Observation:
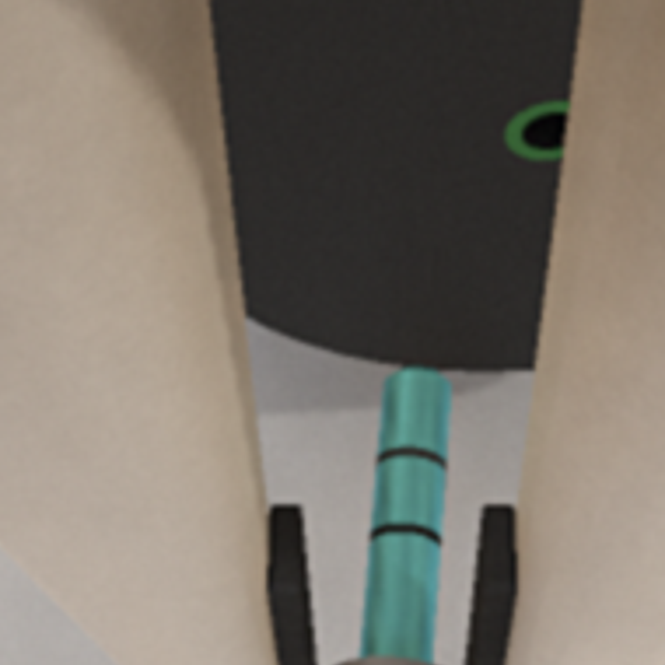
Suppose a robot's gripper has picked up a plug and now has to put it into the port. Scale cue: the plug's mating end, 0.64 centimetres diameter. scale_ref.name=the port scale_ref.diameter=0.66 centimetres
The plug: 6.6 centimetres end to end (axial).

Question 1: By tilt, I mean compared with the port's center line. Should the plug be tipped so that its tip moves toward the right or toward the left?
Its tip should move toward the left.
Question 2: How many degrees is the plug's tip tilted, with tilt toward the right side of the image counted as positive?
10.3°
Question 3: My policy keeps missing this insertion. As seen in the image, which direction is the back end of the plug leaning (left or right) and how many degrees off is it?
Left, 10.3 degrees
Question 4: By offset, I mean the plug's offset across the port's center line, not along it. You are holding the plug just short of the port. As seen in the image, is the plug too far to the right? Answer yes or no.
No
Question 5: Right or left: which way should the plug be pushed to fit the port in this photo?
It should be pushed to the right.
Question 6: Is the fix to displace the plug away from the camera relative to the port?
Yes
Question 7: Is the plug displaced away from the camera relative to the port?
No
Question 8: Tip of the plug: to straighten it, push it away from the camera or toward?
Toward
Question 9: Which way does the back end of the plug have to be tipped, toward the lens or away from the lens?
Away from the lens
